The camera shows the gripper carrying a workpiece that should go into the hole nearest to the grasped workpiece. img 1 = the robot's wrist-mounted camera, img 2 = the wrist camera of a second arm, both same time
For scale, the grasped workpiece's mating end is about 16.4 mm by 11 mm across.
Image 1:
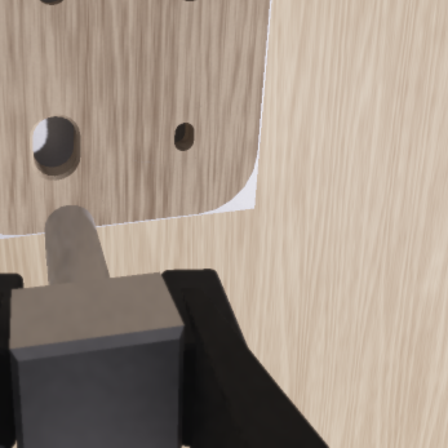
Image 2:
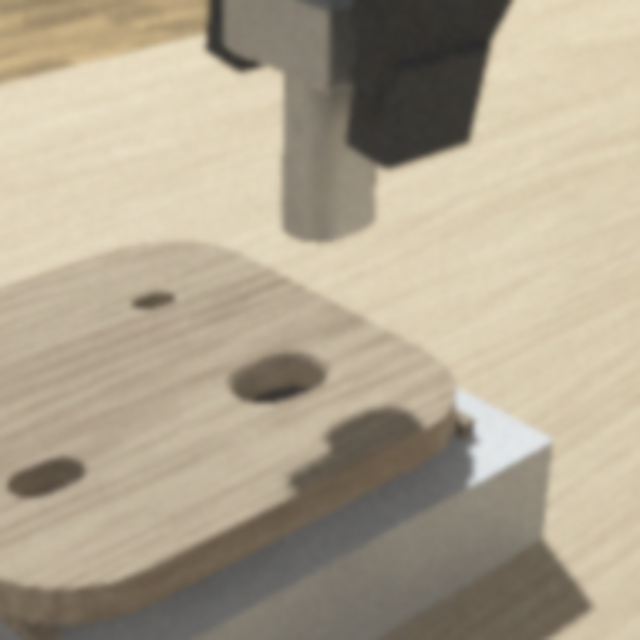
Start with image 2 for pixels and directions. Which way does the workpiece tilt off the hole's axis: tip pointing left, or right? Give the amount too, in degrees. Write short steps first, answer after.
Tip at (328,222)
30 mm back along its center line: (333,41)
If it were straight, that would be at (329,38)
The difference has a component of 3.4 px right
At about 6.69 px/mm, that's 3.4 / 6.69 = 0.5 mm
Its tail end leans asin(0.5 / 30) = 1° that way, so its tip points left
Answer: 1 deg left
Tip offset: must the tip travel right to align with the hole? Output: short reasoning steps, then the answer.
Tip at (328,222), hole at (279,377)
Gap along the axis ≈ 25.0 mm
Pushed straight in, it lands at (328,356)
Its miss has a component of 49.4 px right
Scale that way ≈ 5.92 px/mm
Offset = 49.4 / 5.92 = 8.3 mm
Answer: no
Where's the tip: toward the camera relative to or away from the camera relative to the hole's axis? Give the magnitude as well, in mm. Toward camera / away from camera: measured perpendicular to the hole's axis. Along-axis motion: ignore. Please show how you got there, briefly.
Image 2: tip at (328,222), hole at (279,377)
Image 1: tip at (70,239), hole at (55,147)
Let g be the gap along the axis, d the offset away from image 2's camera, and s the offset to the right in image 2
s ≈ 8.3 mm
In image 2 it looks 24.9 mm out along the axis: 0.86 g + 0.51 d - 0.01 s = 24.9
In image 1 it looks -2.9 mm across the axis (right is positive): 0.58 d - 0.82 s = -2.9
Solving: g = 25.1 mm, d = 6.7 mm
Answer: 6.7 mm away
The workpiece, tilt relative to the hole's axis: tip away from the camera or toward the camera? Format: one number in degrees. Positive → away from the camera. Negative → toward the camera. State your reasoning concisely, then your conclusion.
If it were straight, the workpiece would be seen about 66° from end-on
It's seen about 63° from end-on
Its tail end leans 66 - 63 = 3° toward the camera, so its tip points away from the camera
Answer: 3
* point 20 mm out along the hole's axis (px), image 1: (66,183)
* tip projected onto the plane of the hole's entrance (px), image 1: (55,184)
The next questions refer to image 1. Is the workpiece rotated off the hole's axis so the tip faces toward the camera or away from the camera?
away
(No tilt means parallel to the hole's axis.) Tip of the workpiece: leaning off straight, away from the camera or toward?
Away
